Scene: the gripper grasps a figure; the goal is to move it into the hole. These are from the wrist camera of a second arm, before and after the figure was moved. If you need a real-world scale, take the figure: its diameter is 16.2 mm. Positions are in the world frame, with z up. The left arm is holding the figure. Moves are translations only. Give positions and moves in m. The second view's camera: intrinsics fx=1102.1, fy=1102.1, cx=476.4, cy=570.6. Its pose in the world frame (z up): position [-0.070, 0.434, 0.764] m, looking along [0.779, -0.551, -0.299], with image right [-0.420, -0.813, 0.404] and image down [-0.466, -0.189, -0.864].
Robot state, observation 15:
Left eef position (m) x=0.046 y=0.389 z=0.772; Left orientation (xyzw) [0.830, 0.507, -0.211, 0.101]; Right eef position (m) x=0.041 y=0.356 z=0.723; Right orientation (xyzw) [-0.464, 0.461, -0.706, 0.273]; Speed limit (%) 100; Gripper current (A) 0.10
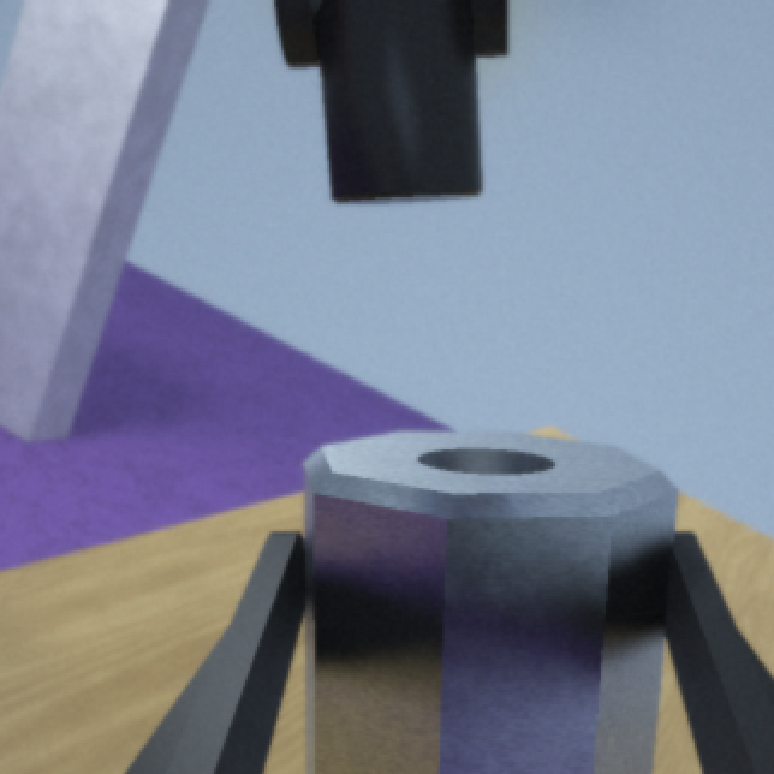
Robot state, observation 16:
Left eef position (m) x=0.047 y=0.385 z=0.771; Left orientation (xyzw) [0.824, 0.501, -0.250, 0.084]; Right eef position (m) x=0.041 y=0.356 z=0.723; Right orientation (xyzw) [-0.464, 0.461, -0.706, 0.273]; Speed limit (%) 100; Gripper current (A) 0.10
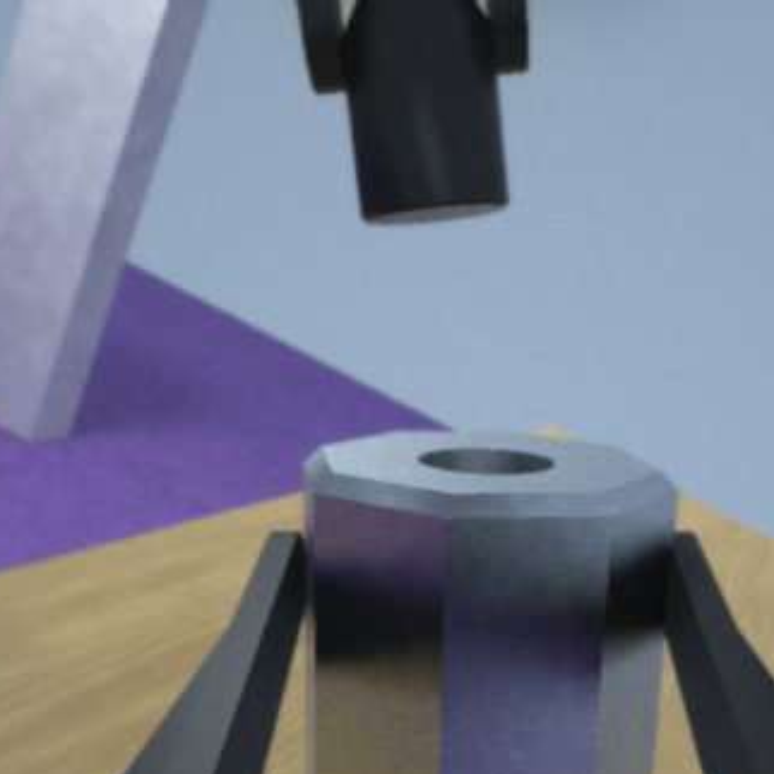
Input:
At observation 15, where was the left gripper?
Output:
x=0.046 y=0.389 z=0.772
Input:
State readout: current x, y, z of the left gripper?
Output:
x=0.047 y=0.385 z=0.771
